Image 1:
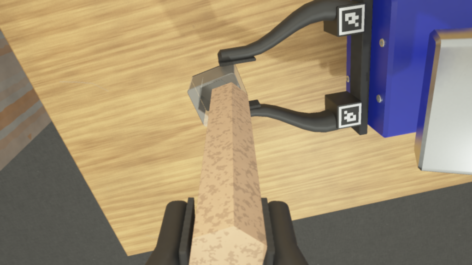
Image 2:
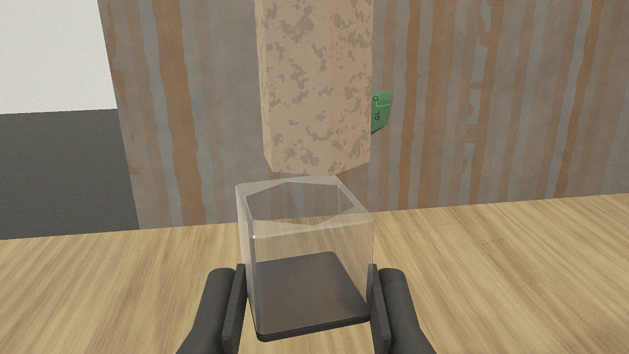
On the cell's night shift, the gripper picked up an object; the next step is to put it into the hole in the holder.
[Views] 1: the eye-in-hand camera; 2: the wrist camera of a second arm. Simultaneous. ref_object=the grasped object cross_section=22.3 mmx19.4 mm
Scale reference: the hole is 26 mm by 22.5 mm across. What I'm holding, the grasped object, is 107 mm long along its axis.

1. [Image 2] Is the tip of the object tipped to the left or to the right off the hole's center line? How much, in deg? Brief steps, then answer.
Tip at x=315, y=157
20 mm back along its center line: x=312, y=56
If it were straight, that would be at x=312, y=56
The difference has a component of 0.0 px to the left
At about 5.34 px/mm, that's 0.0 / 5.34 = 0.0 mm
Its back end leans asin(0.0 / 20) = 0° that way
Answer: 0°
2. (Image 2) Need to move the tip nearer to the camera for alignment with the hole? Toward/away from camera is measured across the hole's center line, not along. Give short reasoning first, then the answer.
Image 2: tip at x=315, y=157, hole at x=298, y=199
Image 1: tip at x=228, y=101, hole at x=218, y=101
Let g be the gap along the axis, d the offset away from image 2's camera, and s the offset to the right in image 2
s ≈ 3.9 mm
In image 2 it looks 8.4 mm out along the axis: 0.92 g + 0.4 d - 0.01 s = 8.4
In image 1 it looks 5.3 mm across the axis (right is positive): -0.97 d - 0.24 s = 5.3
Solving: g = 12.0 mm, d = -6.4 mm
Answer: No
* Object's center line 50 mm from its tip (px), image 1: x=228, y=147
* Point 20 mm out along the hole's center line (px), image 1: x=217, y=115
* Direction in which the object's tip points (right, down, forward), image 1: [-0.02, -0.47, 0.88]
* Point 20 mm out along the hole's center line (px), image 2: x=295, y=112
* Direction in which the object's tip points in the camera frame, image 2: [0.02, 0.94, 0.35]
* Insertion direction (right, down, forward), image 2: [0.02, 0.94, 0.35]
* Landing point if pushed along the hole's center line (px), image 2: x=316, y=211
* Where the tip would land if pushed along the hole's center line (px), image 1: x=228, y=93
